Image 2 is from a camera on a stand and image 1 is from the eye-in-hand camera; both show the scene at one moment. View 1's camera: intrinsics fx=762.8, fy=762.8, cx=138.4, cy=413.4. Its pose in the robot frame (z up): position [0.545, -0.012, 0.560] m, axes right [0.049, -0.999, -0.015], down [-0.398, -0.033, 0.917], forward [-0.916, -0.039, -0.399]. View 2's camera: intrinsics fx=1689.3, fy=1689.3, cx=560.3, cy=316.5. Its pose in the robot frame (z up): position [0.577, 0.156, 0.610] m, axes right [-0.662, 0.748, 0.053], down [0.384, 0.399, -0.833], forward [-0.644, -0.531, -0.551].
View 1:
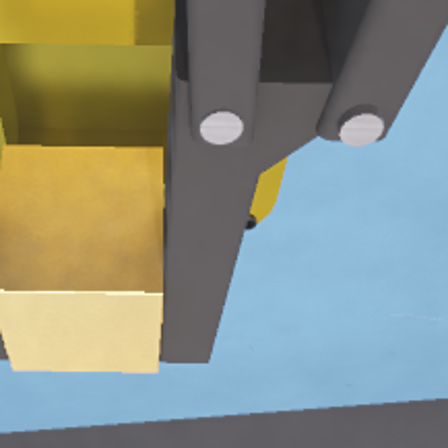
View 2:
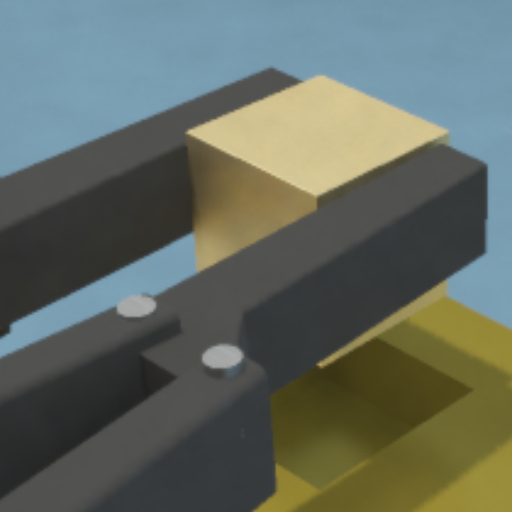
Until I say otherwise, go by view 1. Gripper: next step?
It's lined up and straight, so push it straight in.
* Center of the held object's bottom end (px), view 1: (87,198)
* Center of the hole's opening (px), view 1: (91,120)
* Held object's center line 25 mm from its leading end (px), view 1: (81,319)
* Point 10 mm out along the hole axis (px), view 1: (89,162)
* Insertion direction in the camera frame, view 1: [0.01, -0.92, 0.40]
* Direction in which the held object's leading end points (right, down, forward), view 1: [0.01, -0.92, 0.40]
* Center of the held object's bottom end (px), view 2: (324,297)
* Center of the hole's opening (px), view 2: (321,392)
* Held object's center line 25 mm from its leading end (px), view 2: (319,150)
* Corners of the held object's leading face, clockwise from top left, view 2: (199,298), (325,234), (446,295), (322,368)
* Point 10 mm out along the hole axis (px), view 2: (320,339)
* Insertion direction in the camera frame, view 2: [-0.05, 0.83, 0.55]
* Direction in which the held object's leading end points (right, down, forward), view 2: [-0.05, 0.83, 0.55]
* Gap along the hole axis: 17.2 mm
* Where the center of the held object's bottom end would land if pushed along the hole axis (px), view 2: (326,389)
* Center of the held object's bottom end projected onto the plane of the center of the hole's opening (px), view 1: (91,125)
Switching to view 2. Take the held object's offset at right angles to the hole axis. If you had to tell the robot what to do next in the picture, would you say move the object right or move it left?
I'd say move it left.
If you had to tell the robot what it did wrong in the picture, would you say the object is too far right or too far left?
I'd say it's too far right.
